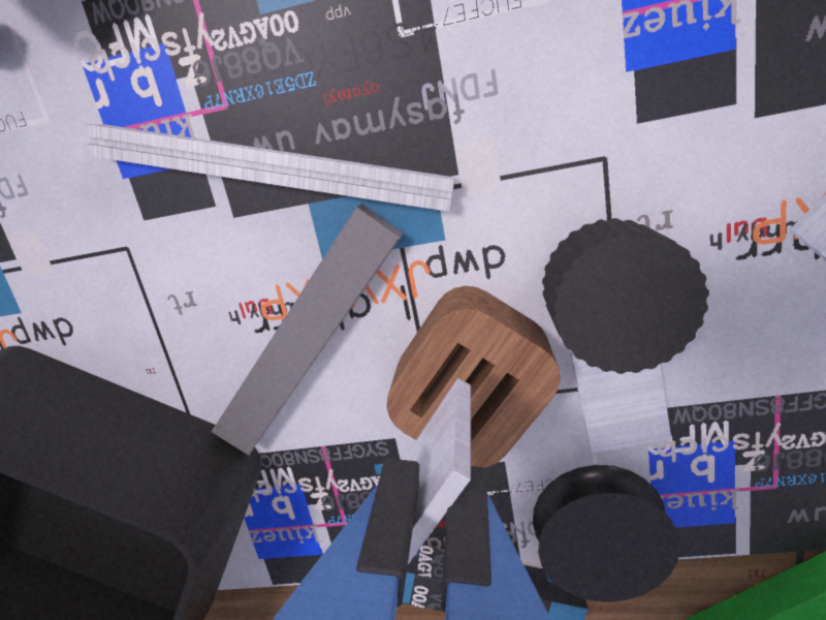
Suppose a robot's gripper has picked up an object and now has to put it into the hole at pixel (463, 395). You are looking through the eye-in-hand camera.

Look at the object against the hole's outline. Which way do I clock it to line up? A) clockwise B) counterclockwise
A
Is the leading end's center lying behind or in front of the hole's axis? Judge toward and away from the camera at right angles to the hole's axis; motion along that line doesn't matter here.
In front
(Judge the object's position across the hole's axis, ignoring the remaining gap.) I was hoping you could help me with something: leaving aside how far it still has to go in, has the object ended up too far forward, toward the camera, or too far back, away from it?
forward
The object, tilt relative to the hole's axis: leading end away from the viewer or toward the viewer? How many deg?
0.0 degrees
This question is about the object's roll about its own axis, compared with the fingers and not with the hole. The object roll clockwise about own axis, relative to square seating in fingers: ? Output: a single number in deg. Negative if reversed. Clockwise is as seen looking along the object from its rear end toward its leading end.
+27.1
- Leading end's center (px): [438, 419]
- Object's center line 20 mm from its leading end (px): [433, 461]
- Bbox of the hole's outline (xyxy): [432, 357, 495, 431]
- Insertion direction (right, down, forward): [0.10, -0.33, 0.94]
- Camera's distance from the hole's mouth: 17.1 cm
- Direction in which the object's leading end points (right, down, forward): [0.10, -0.33, 0.94]
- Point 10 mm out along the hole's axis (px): [463, 411]
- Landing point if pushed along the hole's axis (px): [441, 385]
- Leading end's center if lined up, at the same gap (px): [462, 430]
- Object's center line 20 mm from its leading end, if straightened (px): [433, 461]
